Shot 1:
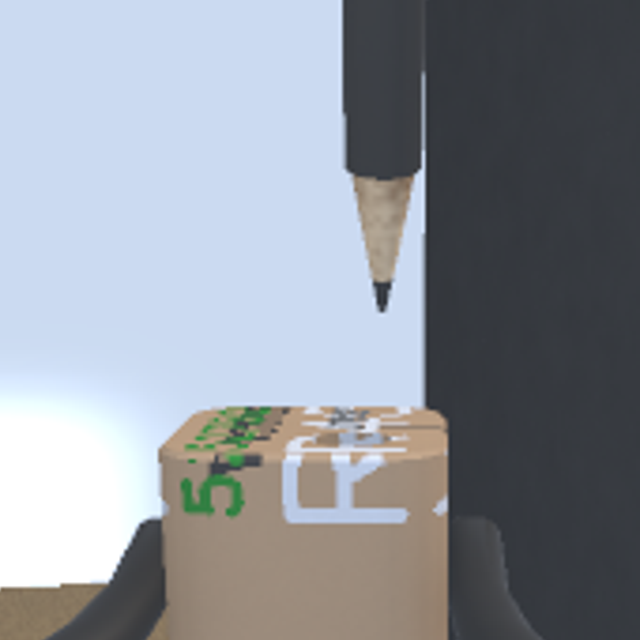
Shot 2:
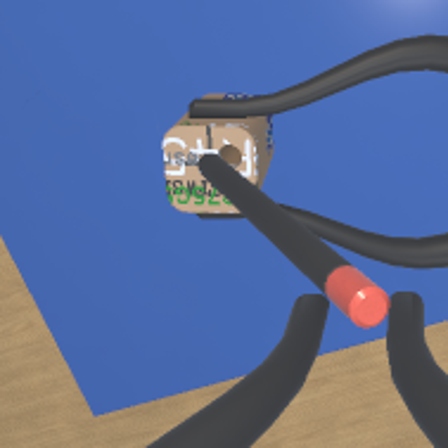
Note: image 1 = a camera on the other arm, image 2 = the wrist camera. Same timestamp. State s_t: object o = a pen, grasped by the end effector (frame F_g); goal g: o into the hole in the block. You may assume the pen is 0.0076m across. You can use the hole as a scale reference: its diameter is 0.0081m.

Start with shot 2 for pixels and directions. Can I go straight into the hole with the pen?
Not yet. Swing the pen's tail end 21.1° left, pivoting on its leading end. Shift the pen 7.5 mm right and 3.2 mm down in the image. Then slide it straight in.
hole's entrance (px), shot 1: [351, 439]
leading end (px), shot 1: [382, 311]
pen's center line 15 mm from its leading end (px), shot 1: [383, 170]
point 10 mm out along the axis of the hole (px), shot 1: [350, 339]
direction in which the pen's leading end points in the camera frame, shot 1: [-0.02, 0.80, 0.60]
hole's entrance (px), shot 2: [229, 157]
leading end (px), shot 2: [199, 155]
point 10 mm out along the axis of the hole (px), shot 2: [225, 164]
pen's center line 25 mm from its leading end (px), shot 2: [218, 172]
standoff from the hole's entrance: 12.0 mm
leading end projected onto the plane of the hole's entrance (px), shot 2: [205, 147]
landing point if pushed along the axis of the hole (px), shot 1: [383, 426]
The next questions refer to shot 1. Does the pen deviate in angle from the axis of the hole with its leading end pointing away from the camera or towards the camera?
away
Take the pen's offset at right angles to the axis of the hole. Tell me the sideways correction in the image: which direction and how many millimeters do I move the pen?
Left, 3.3 mm
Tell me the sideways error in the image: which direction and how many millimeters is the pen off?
Right, 3.3 mm
